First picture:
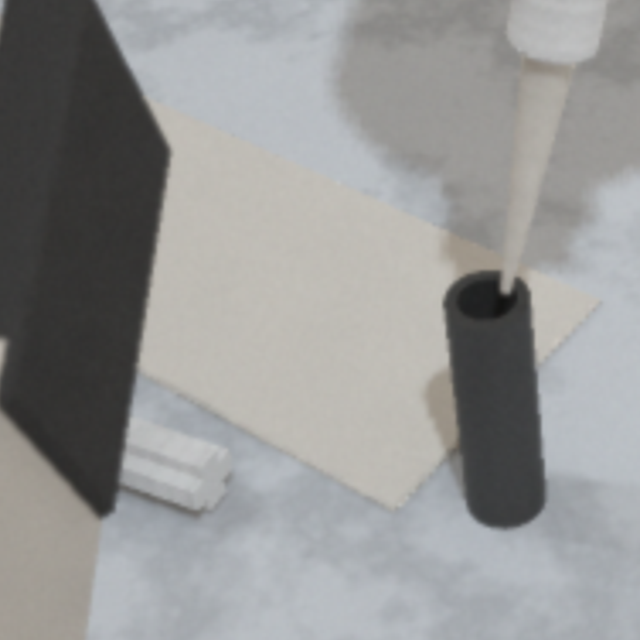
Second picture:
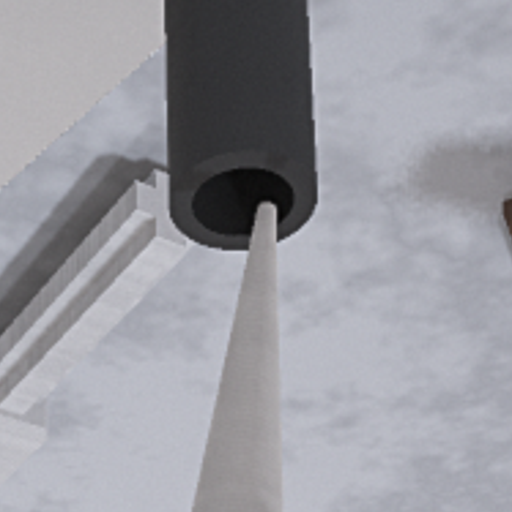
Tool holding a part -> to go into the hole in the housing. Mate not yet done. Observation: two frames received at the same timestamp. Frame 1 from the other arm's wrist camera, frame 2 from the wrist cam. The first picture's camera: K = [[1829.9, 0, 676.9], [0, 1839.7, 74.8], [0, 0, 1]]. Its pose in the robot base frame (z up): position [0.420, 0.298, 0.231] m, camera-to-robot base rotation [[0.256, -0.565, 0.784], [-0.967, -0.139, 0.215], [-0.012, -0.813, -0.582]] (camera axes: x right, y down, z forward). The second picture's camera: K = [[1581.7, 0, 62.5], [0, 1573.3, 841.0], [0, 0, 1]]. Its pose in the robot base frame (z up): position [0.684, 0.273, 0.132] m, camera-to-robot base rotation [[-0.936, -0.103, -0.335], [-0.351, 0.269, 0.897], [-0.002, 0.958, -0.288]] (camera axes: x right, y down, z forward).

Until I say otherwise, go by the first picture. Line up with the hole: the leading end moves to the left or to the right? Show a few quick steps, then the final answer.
Leading end at (505, 289), hole at (487, 299)
Gap along the axis ≈ 3.4 mm
Pushed straight in, it lands at (507, 305)
Its miss has a component of 19.5 px to the right
Scale that way ≈ 6.24 px/mm
Offset = 19.5 / 6.24 = 3.1 mm
Final answer: left

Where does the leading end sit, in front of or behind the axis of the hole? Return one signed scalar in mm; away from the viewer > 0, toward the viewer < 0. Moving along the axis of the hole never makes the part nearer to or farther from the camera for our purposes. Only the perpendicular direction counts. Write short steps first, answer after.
The first picture: leading end at (505, 289), hole at (487, 299)
The second picture: leading end at (266, 210), hole at (243, 202)
Let g be the gap along the axis, d the offset away from the first picture's camera, and s the offset to the right in the first picture
s ≈ 3.1 mm
In the first picture it looks 1.2 mm out along the axis: 0.74 g + 0.67 d = 1.2
In the second picture it looks 2.2 mm across the axis (right is positive): -1.0 d + 0.09 s = 2.2
Solving: g = 3.4 mm, d = -1.9 mm
Final answer: -1.9

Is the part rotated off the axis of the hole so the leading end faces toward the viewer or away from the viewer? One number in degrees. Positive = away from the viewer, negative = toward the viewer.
-7

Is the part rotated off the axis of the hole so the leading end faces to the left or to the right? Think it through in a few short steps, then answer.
Leading end at (505, 289)
30 mm back along its center line: (535, 127)
If it were straight, that would be at (492, 140)
The difference has a component of 44.9 px to the right
At about 6.63 px/mm, that's 44.9 / 6.63 = 6.8 mm
Its back end leans asin(6.8 / 30) = 13° that way, so its leading end points to the left
Final answer: left

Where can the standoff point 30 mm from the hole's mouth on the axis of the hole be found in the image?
(472, 152)

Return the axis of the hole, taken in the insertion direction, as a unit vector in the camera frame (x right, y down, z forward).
[0.01, 0.81, 0.58]

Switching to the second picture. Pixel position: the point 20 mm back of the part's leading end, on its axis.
(252, 362)

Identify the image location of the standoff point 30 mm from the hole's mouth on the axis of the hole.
(253, 480)

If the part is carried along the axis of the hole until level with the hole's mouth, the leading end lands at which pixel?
(265, 179)
